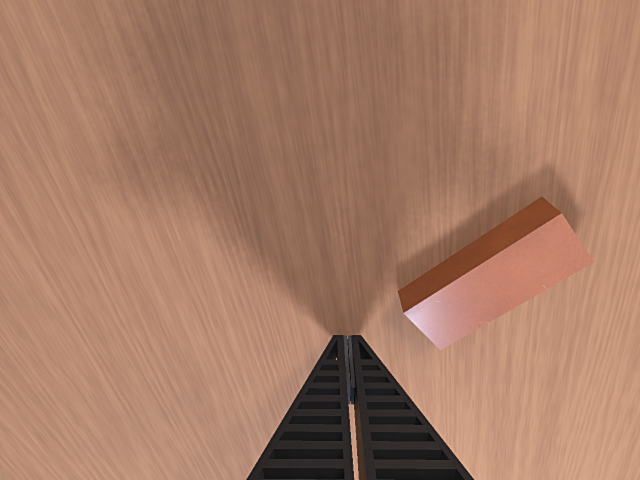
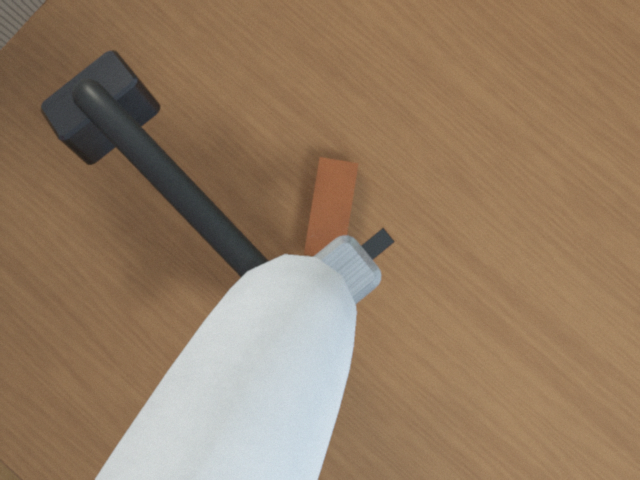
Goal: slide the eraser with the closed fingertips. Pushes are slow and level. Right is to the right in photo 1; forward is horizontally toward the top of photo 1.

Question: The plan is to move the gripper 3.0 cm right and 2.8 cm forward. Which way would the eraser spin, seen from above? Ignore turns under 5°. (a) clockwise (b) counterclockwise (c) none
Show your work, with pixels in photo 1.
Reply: The push goes from (346, 343) to (430, 286).
In photo 1, it goes mostly right.
The center of mass is at (488, 277).
The push's line passes above the center of mass.
Pushing right, above the center of mass, turns it clockwise.
Answer: a
